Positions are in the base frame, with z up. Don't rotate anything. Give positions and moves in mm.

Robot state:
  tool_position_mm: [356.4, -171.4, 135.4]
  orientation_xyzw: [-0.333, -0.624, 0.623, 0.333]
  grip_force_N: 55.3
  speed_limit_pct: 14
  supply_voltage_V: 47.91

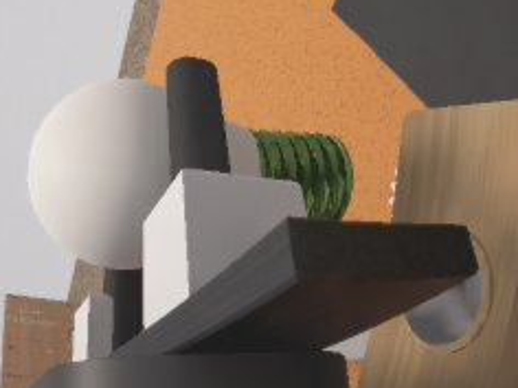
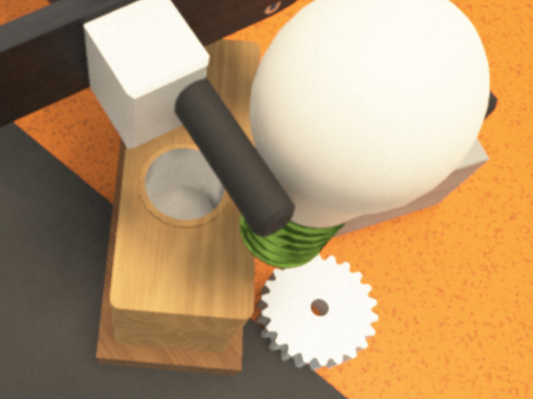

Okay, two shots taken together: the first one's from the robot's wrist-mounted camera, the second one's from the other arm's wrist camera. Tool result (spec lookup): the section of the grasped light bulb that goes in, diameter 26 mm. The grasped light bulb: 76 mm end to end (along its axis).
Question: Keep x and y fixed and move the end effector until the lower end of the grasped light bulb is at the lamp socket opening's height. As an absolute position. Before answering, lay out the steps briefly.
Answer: Now at [356.4, -171.4, 135.4]
Move by [0.0, 0.0, -19.7]
x: 356.4 + 0.0 = 356.4
y: -171.4 + 0.0 = -171.4
z: 135.4 - 19.7 = 115.7
Final answer: [356.4, -171.4, 115.7]

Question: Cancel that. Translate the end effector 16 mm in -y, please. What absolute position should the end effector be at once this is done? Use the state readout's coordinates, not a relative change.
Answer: [356.4, -187.4, 135.4]
